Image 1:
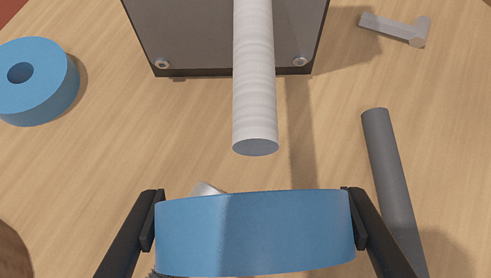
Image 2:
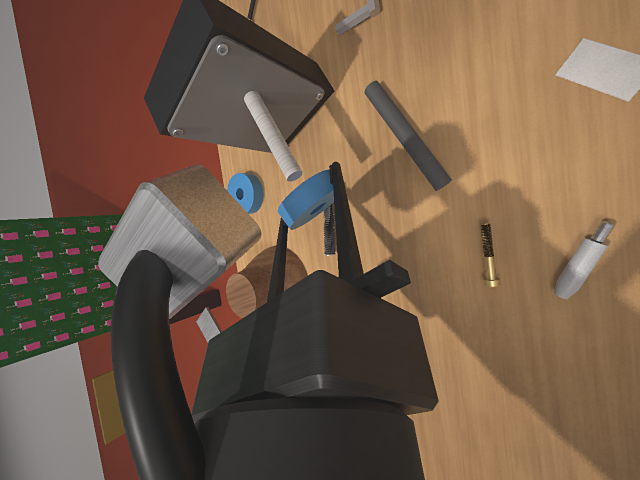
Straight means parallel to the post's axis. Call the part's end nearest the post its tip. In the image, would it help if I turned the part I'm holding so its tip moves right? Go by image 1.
Yes
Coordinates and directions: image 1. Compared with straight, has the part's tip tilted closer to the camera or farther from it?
Closer to the camera.
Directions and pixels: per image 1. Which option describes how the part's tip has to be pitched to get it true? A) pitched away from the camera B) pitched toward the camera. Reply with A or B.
A
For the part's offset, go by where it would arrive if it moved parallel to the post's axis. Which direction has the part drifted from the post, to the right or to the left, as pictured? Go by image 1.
It has drifted to the left.
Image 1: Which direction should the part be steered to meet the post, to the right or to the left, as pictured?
It should be steered to the right.
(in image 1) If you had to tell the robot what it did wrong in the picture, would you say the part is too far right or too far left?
I'd say it's too far left.
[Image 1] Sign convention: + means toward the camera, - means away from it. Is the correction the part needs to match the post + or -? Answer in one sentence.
The correction is +.
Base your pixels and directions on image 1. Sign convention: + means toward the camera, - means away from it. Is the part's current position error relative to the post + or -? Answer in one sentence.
The error is -.
